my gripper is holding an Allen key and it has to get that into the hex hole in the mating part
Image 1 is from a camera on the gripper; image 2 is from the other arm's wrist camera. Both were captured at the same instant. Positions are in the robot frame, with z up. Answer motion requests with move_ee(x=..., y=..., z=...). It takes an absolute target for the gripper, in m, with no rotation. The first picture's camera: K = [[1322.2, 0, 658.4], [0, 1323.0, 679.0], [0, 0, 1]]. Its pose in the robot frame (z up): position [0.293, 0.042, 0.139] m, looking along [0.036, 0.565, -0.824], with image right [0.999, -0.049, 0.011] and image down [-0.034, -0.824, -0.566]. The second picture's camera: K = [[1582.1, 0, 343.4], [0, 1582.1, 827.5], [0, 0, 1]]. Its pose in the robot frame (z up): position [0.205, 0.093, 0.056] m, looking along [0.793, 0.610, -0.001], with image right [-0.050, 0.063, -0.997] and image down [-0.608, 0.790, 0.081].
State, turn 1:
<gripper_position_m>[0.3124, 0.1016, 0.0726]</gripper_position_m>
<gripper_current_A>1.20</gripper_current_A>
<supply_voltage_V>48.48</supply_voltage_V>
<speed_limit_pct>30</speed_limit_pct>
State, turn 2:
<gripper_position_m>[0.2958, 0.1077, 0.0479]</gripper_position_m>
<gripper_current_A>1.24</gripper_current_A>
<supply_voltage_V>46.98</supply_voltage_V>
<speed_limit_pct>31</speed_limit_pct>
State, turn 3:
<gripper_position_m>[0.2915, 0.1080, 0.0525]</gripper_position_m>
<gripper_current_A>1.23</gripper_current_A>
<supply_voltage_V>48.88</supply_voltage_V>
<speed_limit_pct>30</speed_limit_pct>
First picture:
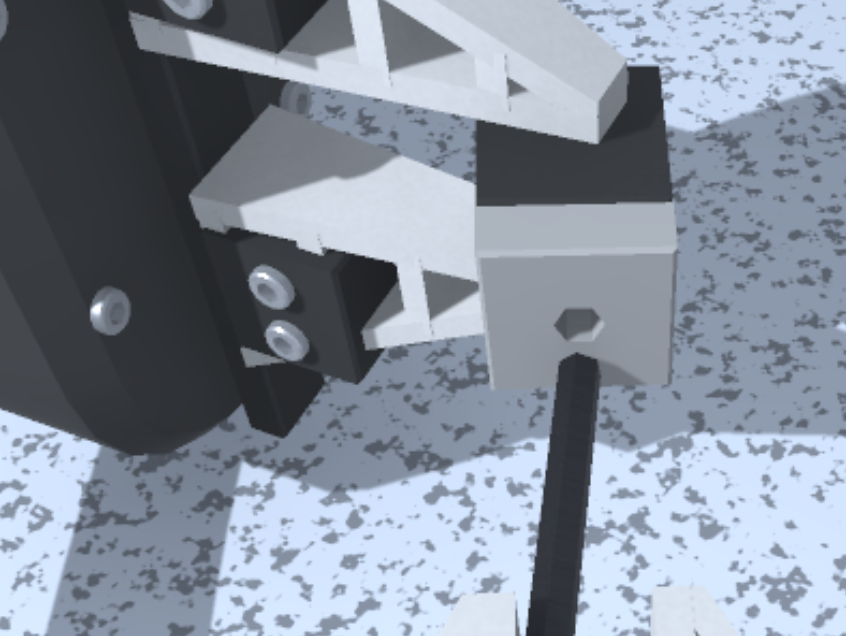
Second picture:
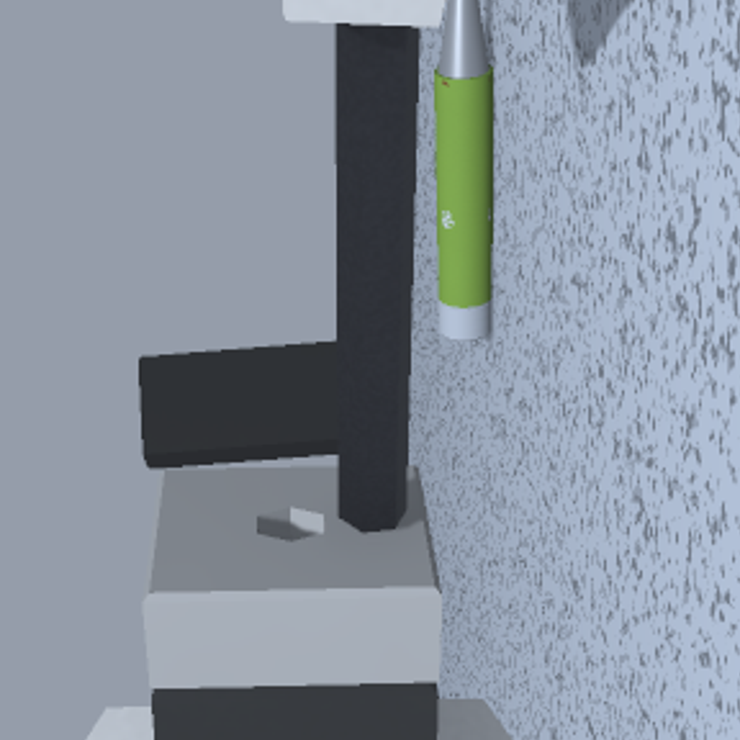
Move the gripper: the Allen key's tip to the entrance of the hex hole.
move_ee(x=0.2916, y=0.1080, z=0.0574)
